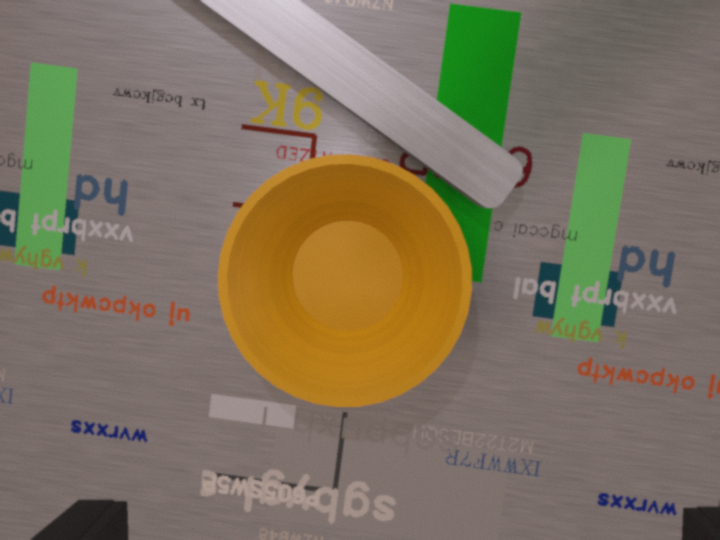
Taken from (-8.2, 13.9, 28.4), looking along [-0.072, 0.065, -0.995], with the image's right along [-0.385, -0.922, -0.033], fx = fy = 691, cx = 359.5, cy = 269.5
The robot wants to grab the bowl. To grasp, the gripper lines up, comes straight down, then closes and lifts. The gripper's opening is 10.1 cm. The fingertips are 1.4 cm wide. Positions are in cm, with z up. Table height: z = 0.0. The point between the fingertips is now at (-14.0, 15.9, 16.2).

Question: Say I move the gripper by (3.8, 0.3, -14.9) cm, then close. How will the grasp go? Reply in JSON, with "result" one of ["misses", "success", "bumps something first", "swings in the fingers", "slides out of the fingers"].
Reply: {"result": "success"}
